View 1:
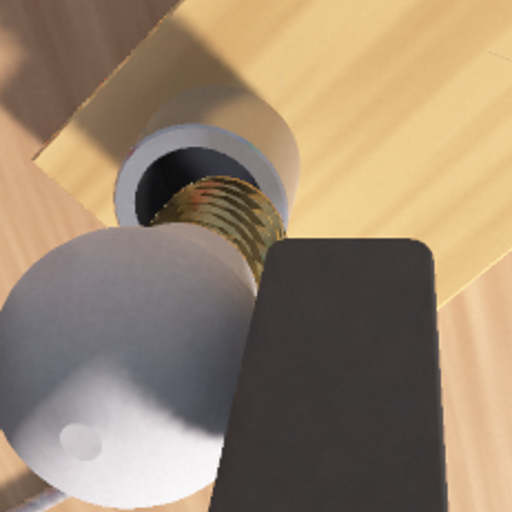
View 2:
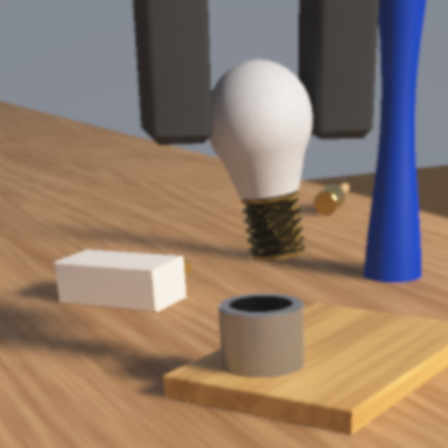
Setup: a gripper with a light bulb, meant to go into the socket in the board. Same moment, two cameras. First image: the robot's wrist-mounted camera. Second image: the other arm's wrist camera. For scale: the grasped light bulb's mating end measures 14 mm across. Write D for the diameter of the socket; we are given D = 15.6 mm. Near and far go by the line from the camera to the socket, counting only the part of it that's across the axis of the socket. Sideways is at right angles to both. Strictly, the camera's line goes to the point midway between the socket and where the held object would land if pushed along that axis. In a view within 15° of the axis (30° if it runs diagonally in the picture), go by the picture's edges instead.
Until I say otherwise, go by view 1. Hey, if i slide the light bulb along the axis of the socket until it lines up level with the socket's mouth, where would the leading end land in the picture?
(240, 195)
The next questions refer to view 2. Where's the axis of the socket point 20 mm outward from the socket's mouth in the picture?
(257, 216)
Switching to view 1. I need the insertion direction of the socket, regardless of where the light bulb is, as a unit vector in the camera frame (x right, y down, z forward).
[0.05, -0.48, 0.88]
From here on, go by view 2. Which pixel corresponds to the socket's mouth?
(260, 303)
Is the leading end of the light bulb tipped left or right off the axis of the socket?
Right
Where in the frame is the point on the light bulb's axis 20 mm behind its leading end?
(265, 164)
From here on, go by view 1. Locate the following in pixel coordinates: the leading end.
(226, 234)
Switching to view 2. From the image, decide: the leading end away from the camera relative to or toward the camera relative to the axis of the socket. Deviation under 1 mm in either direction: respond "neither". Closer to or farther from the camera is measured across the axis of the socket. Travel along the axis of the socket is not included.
Away
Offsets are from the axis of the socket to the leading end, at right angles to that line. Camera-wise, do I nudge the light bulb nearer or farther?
nearer
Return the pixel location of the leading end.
(277, 254)
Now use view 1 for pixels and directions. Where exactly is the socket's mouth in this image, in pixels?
(200, 209)
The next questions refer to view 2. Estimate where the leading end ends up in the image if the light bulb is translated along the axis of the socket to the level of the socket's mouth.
(278, 300)
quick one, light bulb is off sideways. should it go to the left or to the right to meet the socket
to the left
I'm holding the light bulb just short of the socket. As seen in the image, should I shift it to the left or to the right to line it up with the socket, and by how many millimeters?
To the left, 4.4 mm
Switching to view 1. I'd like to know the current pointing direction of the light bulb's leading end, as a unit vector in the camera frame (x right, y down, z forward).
[0.17, -0.45, 0.88]
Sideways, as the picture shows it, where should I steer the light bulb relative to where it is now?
Further left
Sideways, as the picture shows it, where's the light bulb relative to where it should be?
Too far right
